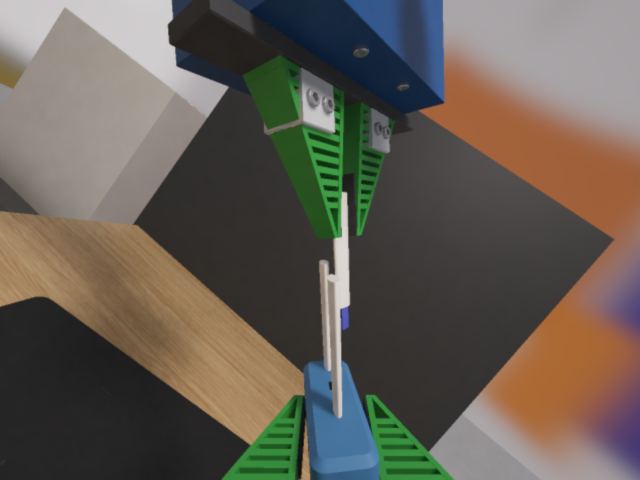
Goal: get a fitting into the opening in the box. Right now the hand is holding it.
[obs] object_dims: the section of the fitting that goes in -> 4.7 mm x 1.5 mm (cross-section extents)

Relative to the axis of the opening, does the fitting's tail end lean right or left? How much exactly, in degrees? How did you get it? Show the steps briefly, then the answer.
Tip at (344, 328)
30 mm back along its center line: (341, 259)
If it were straight, that would be at (342, 259)
The difference has a component of 0.7 px left
At about 2.38 px/mm, that's 0.7 / 2.38 = 0.3 mm
Its tail end leans asin(0.3 / 30) = 1° that way, so its tip points right
Answer: left, 1 degree
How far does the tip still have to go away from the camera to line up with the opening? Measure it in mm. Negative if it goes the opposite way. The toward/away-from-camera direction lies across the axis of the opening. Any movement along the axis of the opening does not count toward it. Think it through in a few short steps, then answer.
Tip at (344, 328), opening at (332, 385)
Gap along the axis ≈ 20.1 mm
Pushed straight in, it lands at (345, 372)
Its miss has a component of 12.8 px away from the camera
Scale that way ≈ 1.37 px/mm
Offset = 12.8 / 1.37 = 9.3 mm
Answer: -9.3
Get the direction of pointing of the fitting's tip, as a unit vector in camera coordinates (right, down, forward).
[0.04, 1.00, 0.06]
